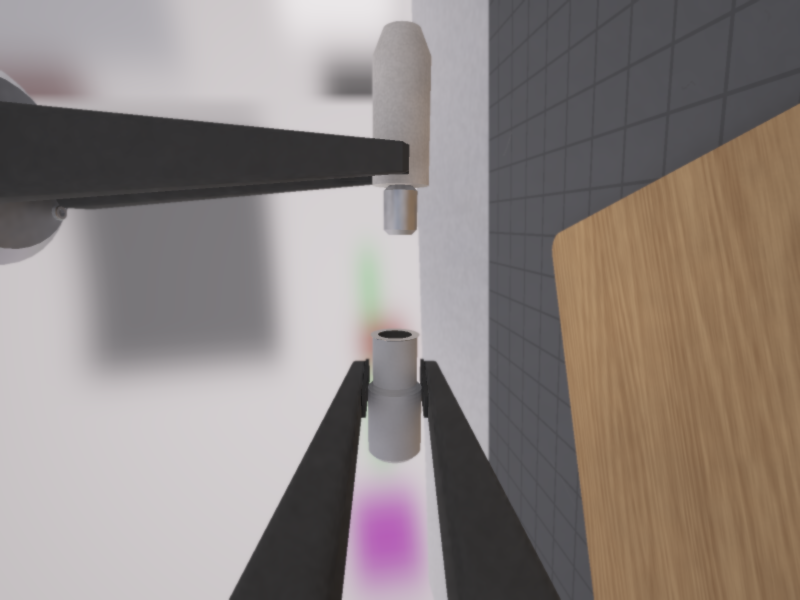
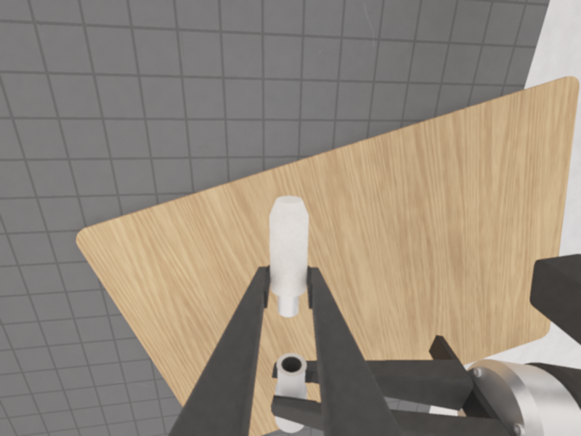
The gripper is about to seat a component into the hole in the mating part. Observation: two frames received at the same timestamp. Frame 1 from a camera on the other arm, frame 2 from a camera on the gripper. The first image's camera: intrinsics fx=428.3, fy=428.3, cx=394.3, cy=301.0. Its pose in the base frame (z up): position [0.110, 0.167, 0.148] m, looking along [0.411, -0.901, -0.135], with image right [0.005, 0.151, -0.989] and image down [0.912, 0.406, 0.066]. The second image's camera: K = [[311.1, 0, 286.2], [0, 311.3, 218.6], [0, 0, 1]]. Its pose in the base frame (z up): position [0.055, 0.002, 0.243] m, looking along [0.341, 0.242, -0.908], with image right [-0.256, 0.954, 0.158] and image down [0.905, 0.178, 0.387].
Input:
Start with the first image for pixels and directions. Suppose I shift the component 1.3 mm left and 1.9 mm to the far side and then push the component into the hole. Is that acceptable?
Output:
No. That move goes the wrong way. Shift the component 1.3 mm left and 1.9 mm to the near side. Then slide it straight in.

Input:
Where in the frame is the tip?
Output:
(400, 234)

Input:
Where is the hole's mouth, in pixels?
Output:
(395, 334)

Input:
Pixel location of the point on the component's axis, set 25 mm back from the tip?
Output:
(401, 145)

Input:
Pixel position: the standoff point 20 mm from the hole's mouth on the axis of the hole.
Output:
(395, 268)

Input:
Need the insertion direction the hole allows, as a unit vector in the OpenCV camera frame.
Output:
[-0.01, 0.99, 0.17]

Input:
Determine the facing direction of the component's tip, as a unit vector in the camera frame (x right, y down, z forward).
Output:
[-0.01, 0.99, 0.17]

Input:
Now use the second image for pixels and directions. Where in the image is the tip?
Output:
(288, 312)

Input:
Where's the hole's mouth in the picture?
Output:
(291, 364)

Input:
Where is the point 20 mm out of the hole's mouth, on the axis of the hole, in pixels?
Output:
(292, 331)

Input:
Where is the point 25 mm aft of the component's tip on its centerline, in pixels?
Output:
(288, 265)

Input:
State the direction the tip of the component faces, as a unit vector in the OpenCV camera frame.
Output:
[-0.01, 0.94, 0.34]

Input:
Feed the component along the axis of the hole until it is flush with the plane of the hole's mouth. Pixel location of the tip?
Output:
(287, 362)

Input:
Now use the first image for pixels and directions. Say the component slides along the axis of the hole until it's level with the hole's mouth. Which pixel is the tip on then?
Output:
(399, 332)

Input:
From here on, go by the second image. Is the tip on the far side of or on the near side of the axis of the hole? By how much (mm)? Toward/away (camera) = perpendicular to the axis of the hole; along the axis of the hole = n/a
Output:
Far side, 1.3 mm

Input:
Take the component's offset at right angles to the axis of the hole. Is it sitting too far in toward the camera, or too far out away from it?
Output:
Too far out away from it
